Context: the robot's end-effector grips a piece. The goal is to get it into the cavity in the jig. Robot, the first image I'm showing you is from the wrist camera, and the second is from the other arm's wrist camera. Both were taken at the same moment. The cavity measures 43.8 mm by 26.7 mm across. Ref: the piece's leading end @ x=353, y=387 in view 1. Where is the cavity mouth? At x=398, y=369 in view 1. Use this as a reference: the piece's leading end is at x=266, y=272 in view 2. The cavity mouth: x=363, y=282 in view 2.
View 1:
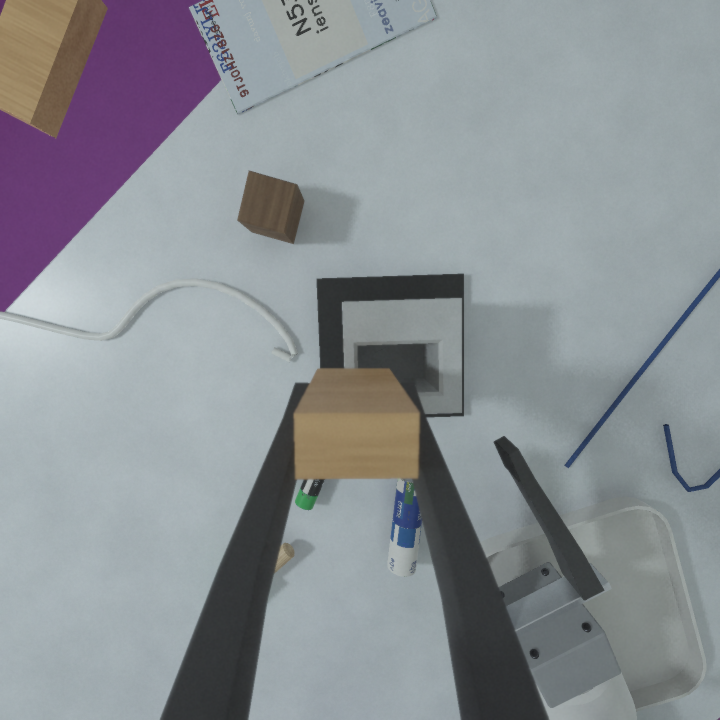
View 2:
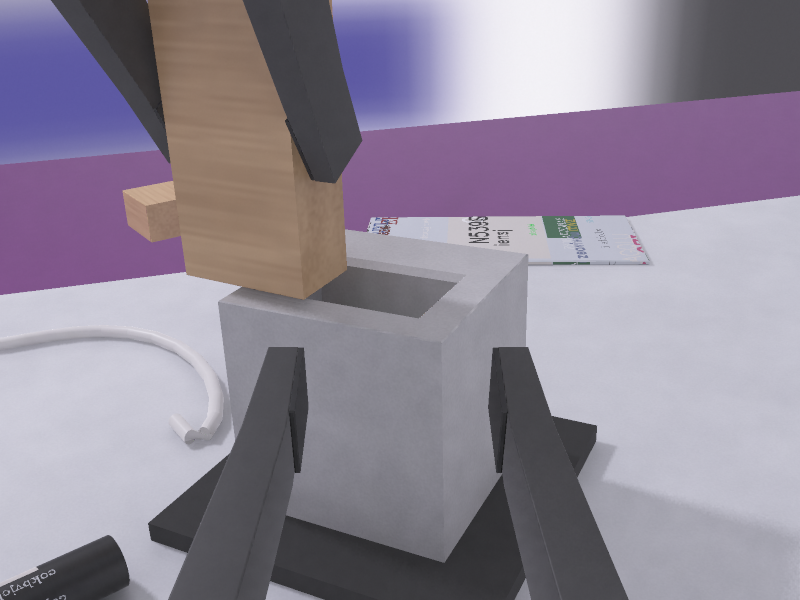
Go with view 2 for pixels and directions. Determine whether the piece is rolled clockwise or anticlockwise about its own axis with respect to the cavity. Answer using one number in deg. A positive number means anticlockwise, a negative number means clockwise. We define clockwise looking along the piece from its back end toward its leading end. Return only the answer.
-1.9
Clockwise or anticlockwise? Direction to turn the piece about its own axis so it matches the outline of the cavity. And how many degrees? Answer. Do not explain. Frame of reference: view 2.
1.9° anticlockwise
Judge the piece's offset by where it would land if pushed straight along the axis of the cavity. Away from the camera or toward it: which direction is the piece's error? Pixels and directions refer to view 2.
Away from the camera.
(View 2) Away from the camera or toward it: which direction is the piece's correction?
Toward the camera.
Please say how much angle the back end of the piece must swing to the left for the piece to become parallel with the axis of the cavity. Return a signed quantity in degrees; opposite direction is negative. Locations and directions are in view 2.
0.0
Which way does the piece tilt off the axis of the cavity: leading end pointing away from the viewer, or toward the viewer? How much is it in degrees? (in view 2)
1.5° away
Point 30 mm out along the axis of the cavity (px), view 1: x=406, y=377
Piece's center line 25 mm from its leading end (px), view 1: x=354, y=398
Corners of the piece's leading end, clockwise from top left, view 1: x=317, y=368, x=389, y=368, x=388, y=407, x=317, y=407
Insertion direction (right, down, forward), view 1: [0.00, -0.12, 0.99]
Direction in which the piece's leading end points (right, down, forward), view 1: [-0.02, -0.14, 0.99]
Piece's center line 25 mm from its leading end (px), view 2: x=258, y=184
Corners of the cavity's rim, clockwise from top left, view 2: x=267, y=288, x=318, y=255, x=457, y=276, x=415, y=314
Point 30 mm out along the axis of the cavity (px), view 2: x=357, y=173
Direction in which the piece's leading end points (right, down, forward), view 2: [0.03, 0.90, 0.42]
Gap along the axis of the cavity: 2.3 mm
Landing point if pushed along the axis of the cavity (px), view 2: x=267, y=280
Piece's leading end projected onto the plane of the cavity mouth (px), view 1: x=353, y=387
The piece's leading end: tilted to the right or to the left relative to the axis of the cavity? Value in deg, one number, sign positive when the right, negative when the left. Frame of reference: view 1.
-0.9
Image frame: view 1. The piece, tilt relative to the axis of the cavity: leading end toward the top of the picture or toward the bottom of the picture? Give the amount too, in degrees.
1.2° up
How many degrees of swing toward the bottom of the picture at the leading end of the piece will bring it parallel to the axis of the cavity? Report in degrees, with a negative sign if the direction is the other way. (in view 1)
1.2
